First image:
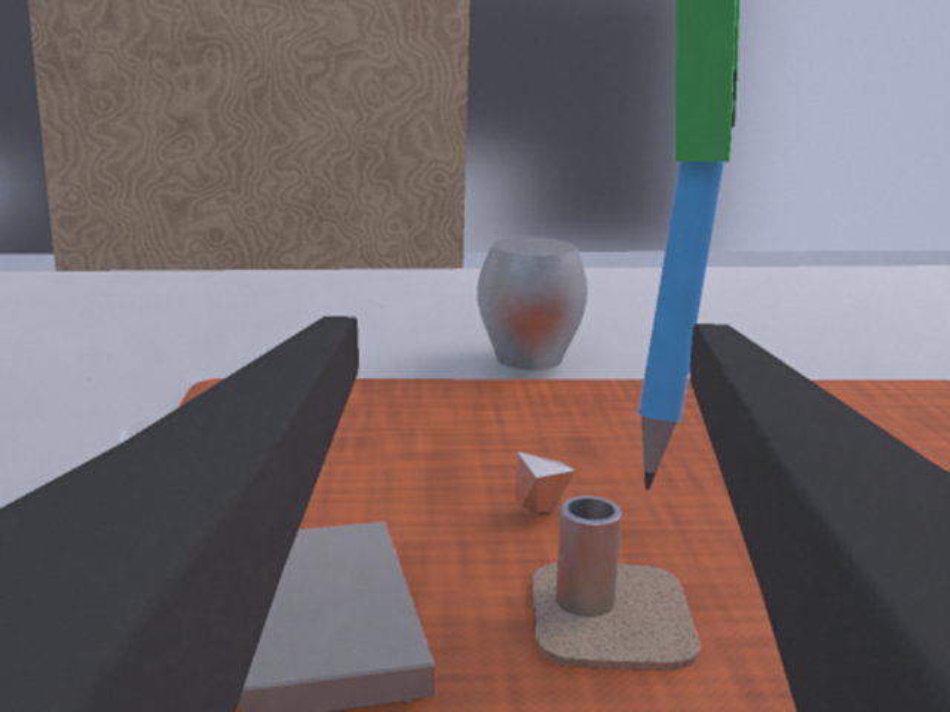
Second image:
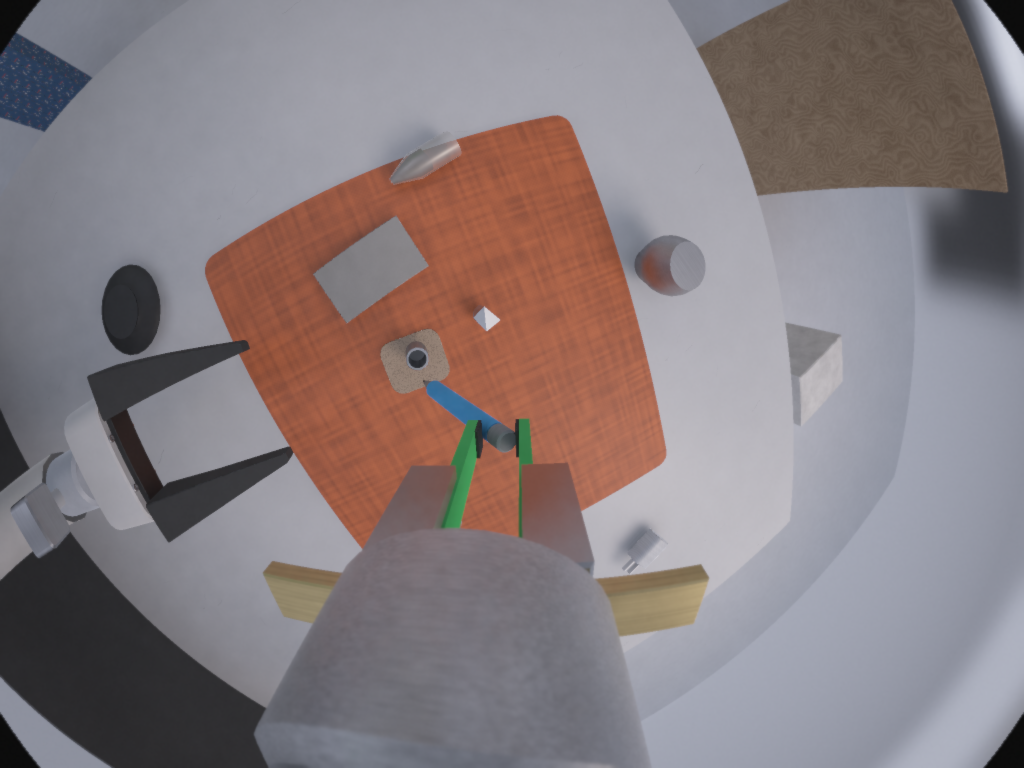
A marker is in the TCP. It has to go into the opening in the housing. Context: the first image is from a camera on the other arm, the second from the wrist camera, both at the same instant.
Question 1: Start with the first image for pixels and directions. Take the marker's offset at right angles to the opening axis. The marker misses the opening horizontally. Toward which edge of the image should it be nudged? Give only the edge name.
left
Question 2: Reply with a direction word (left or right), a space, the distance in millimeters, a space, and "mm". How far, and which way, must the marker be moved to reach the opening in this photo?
left 14 mm
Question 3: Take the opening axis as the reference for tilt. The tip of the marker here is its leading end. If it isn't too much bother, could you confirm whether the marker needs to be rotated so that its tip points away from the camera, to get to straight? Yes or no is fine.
Yes
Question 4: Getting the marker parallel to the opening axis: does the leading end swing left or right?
Right
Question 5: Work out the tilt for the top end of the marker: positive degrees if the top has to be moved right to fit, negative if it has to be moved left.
-5°
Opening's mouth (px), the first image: (591, 509)
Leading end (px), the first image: (647, 489)
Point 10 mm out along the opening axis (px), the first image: (593, 475)
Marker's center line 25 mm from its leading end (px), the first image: (662, 396)
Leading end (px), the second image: (423, 380)
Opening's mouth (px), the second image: (417, 359)
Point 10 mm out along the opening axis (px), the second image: (418, 362)
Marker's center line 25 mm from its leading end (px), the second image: (437, 391)
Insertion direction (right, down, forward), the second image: [-0.28, -0.26, 0.92]
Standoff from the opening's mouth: 7 mm
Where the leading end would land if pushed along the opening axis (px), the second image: (423, 378)
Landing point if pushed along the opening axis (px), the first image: (645, 512)
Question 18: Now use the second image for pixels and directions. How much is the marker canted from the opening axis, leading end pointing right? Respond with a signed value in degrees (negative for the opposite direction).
-18
